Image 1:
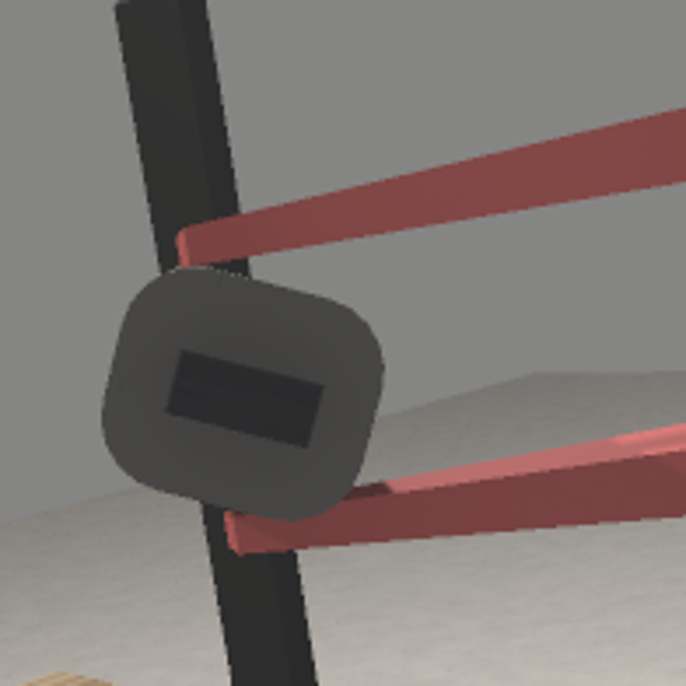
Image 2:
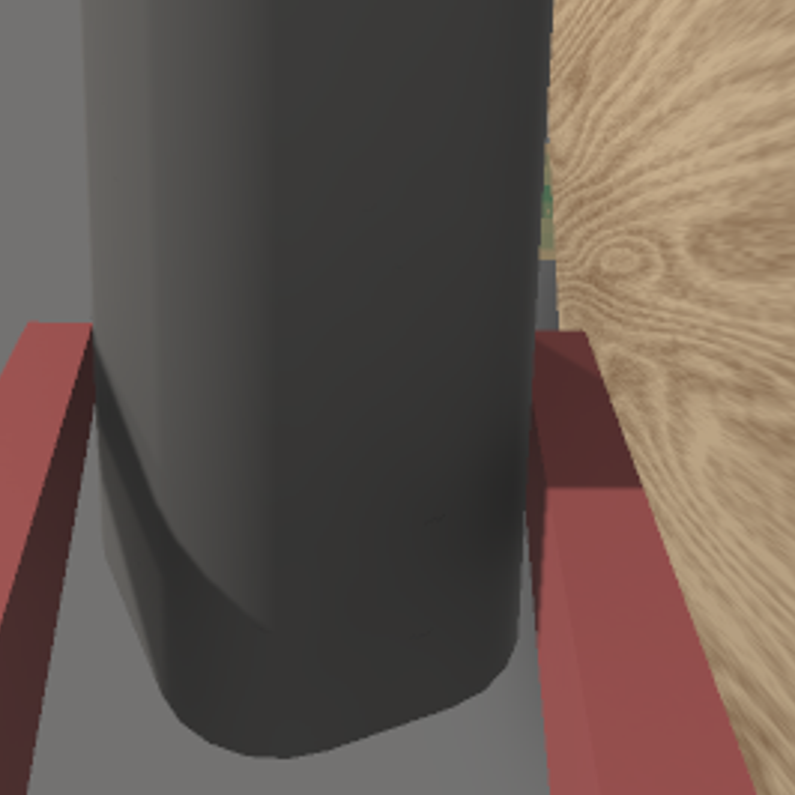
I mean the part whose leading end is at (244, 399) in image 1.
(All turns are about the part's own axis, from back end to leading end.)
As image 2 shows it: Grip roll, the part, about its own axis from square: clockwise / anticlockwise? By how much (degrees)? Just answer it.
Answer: 24° anticlockwise
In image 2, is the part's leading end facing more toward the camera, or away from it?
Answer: away
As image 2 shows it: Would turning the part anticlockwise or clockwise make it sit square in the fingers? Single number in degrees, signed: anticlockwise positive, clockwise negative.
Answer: -24
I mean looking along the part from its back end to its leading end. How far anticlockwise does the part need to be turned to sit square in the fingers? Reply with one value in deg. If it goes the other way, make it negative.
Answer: -24
